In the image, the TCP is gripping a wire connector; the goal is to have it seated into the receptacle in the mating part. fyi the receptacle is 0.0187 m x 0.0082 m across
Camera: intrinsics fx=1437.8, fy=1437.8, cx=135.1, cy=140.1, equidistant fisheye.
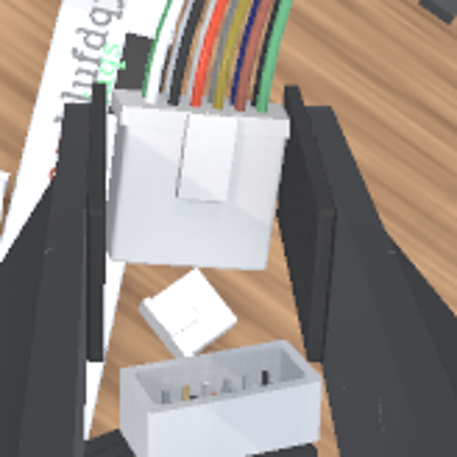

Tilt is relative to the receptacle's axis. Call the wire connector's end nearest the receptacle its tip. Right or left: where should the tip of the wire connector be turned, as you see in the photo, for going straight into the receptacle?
right
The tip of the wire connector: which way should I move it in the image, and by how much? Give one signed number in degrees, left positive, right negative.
-7°
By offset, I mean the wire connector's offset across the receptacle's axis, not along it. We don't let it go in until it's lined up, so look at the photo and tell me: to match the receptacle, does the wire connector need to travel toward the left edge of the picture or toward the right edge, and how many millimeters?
Toward the right edge, 4.4 mm
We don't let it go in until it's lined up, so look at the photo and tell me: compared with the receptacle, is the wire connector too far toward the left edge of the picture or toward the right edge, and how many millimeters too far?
Toward the left edge, 4.4 mm
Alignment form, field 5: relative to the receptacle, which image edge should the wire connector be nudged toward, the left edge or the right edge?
Right edge
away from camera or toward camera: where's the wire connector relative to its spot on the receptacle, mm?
away from camera, 3.3 mm
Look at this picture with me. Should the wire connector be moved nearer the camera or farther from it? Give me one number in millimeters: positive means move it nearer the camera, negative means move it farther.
+3.3 mm
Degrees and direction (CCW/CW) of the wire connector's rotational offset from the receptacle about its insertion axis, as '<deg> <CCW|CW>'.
10 CW
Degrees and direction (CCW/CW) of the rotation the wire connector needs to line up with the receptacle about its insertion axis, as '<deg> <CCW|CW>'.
10 CCW
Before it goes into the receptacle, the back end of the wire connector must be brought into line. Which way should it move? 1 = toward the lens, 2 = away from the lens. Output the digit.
1
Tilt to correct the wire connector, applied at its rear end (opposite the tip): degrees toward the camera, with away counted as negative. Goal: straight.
6°
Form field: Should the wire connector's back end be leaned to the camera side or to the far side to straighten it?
The back end should be leaned 6° to the camera side.
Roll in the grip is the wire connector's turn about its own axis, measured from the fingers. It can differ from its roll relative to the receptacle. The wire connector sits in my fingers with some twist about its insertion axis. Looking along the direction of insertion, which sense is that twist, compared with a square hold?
Counterclockwise
